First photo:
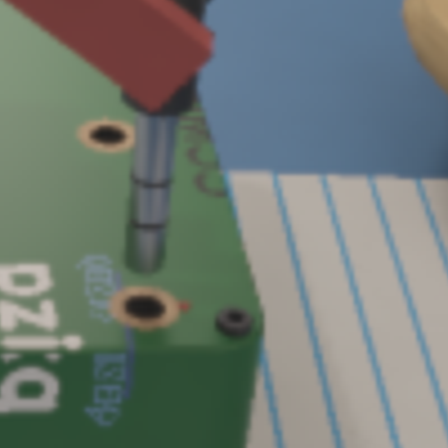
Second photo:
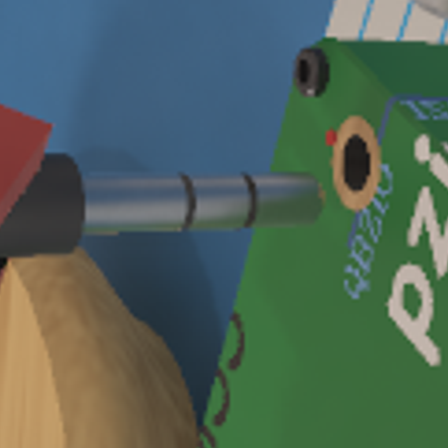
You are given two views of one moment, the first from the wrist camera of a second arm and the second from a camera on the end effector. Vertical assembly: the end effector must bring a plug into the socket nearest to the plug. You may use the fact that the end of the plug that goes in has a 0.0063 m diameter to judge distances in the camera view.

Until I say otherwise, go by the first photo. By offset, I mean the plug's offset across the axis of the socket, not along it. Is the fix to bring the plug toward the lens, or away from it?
Toward the lens, 5 mm.
